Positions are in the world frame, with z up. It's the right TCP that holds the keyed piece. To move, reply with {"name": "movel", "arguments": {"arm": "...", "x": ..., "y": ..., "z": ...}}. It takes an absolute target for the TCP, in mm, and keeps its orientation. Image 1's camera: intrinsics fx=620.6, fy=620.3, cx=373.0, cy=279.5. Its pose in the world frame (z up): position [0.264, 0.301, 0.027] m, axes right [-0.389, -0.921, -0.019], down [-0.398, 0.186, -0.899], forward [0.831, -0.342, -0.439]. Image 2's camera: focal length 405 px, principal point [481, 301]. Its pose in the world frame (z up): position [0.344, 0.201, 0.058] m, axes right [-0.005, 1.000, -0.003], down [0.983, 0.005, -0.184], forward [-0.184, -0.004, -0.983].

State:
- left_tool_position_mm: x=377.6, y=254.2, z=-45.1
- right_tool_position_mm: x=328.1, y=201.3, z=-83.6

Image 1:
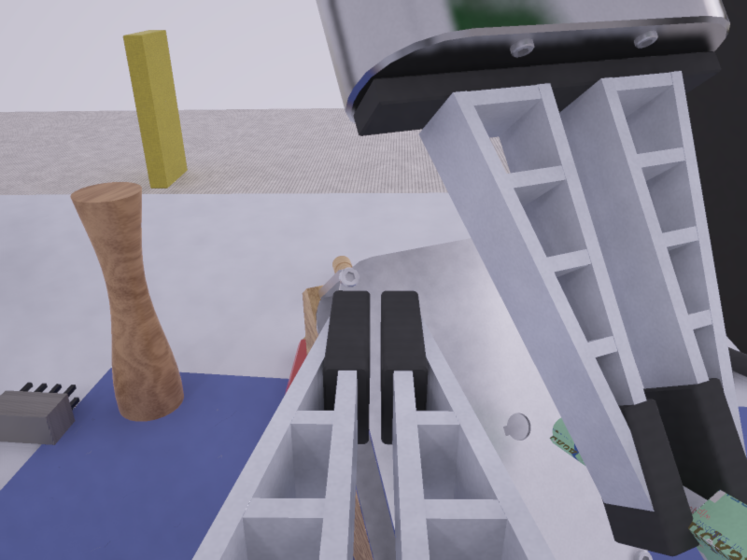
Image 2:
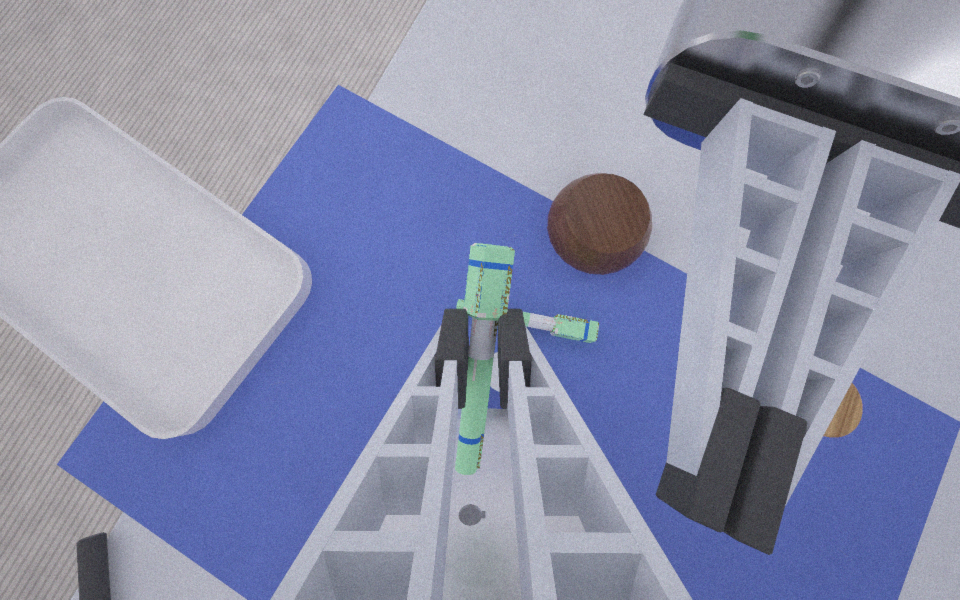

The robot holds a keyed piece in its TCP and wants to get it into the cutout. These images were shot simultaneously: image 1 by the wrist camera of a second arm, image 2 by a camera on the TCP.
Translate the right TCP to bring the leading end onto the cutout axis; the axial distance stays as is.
{"name": "movel", "arguments": {"arm": "right", "x": 329.0, "y": 202.7, "z": -82.5}}
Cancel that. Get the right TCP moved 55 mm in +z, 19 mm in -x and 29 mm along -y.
{"name": "movel", "arguments": {"arm": "right", "x": 309.1, "y": 172.3, "z": -28.6}}
